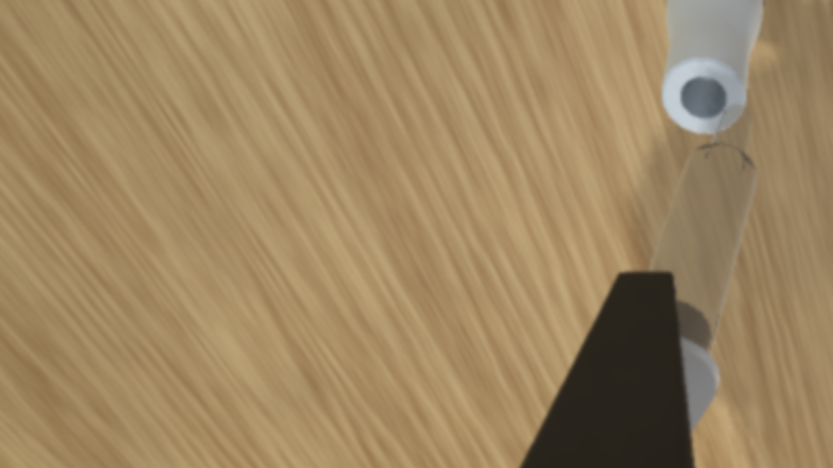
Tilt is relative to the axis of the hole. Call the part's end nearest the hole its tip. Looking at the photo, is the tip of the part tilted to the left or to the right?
To the right.
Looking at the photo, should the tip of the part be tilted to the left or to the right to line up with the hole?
To the left.
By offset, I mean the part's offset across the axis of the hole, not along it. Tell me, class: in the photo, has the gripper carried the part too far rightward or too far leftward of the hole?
It has carried it too far rightward.
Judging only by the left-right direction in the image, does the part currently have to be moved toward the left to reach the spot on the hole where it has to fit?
Yes
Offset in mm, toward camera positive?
1 mm
